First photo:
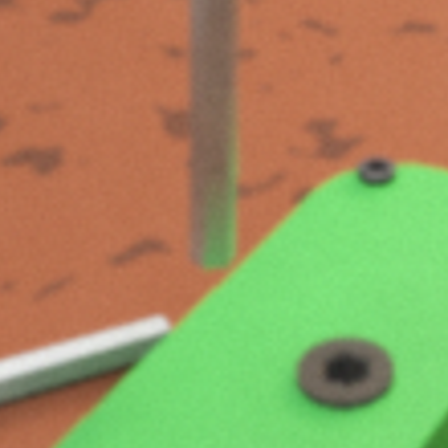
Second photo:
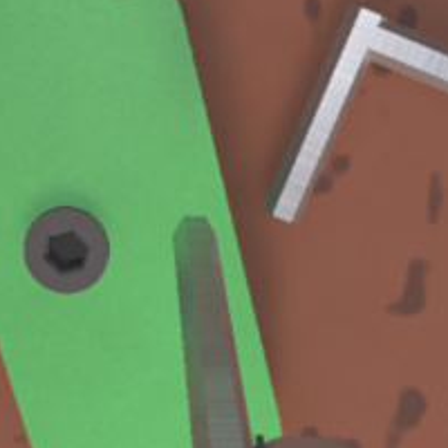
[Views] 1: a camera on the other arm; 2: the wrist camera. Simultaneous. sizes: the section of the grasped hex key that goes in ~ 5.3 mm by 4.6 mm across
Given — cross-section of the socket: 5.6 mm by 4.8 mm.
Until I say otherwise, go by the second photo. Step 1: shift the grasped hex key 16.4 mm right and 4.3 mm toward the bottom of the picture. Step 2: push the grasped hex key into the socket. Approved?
Not yet. That move goes the wrong way. Swing the grasped hex key's tail end 2 deg left and 8 deg toward the top of the picture, pivoting on its tip. Twist it 15 deg counterclockwise, as seen from its tail end. Shift the grasped hex key 16.4 mm left and 4.3 mm toward the bottom of the picture. Then guide it straight in.

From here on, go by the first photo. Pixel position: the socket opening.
(345, 367)

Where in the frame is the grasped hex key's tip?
(212, 260)

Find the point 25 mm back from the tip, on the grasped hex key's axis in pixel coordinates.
(214, 51)

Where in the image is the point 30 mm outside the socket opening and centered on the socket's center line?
(338, 141)

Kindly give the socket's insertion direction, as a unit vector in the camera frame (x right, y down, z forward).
[-0.03, 0.79, 0.62]

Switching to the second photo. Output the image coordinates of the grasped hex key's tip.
(194, 233)

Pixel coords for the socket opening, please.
(66, 251)

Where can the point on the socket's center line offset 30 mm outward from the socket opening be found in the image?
(43, 312)

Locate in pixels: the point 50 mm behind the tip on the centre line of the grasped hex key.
(221, 433)

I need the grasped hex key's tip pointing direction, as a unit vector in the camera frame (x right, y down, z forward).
[0.00, -0.53, 0.85]

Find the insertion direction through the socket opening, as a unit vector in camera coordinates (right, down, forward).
[0.04, -0.40, 0.92]

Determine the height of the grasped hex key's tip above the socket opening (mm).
9.0 mm

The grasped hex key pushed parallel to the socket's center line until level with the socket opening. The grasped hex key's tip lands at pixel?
(193, 219)

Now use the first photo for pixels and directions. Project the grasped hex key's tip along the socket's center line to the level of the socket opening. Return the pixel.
(218, 322)
